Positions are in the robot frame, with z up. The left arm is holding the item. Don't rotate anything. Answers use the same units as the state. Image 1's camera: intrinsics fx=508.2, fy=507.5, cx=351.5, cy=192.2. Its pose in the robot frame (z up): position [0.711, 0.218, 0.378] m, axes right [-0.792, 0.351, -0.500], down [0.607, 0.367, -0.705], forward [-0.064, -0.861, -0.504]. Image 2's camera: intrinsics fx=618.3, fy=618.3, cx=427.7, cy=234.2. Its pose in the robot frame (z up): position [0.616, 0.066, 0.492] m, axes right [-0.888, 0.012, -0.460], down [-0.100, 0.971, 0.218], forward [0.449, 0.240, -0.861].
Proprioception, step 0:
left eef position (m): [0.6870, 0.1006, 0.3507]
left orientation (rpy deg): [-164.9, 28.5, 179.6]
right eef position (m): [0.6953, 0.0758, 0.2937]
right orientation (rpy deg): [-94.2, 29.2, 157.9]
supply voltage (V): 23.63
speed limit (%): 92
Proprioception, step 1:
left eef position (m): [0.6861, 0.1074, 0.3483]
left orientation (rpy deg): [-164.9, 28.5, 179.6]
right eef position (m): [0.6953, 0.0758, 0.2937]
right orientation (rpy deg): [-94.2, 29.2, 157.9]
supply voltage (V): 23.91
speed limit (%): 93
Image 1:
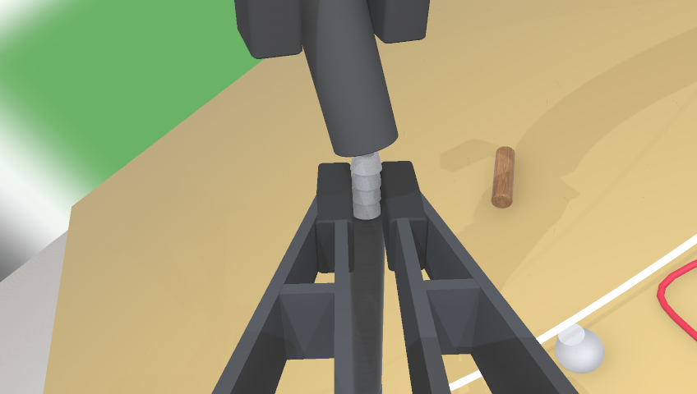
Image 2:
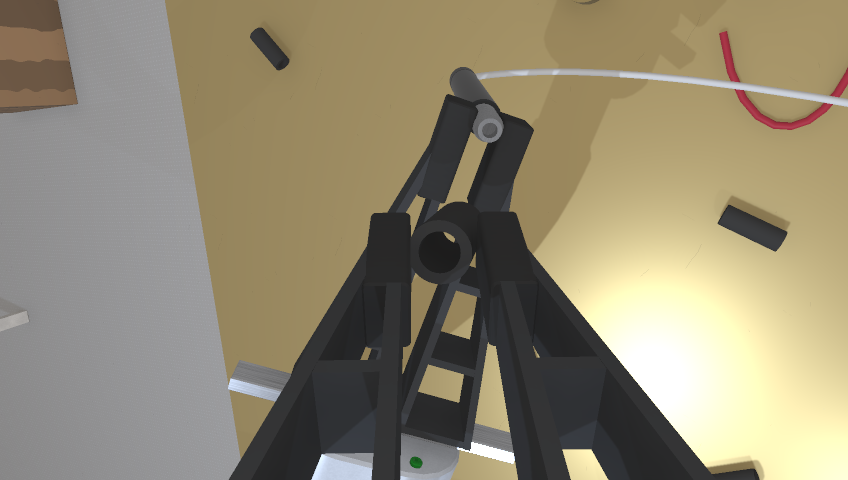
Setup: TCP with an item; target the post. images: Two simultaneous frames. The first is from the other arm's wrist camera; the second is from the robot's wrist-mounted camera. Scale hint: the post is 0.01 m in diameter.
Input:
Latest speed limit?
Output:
93%

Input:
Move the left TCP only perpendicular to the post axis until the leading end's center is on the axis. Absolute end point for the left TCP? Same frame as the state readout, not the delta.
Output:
[0.6750, 0.0814, 0.3463]

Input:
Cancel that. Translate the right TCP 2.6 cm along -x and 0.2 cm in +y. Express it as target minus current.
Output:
[-0.0260, 0.0020, 0.0000]
